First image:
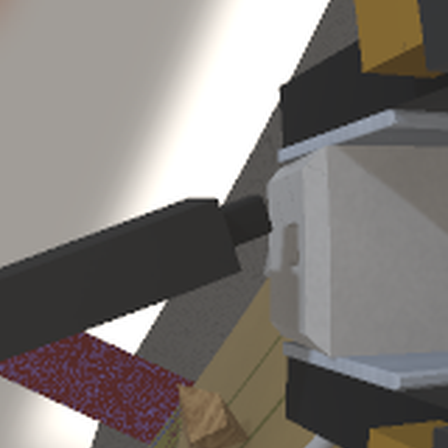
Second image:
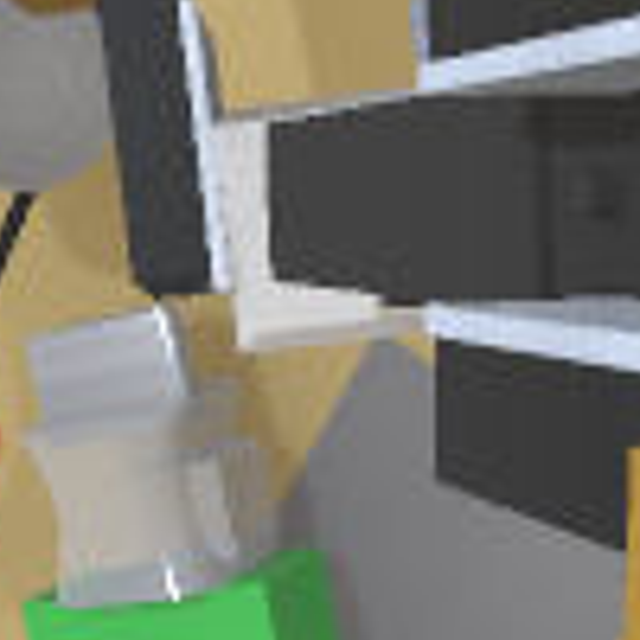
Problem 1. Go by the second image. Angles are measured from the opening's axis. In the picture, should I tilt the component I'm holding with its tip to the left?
No
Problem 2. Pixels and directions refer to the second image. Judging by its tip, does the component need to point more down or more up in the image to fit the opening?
up
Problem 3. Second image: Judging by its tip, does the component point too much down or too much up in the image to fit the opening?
down
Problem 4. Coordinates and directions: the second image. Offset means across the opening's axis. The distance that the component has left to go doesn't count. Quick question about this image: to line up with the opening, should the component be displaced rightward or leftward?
It should be displaced rightward.
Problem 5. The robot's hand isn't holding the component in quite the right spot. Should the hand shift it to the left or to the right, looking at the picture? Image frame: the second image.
It should shift it to the right.
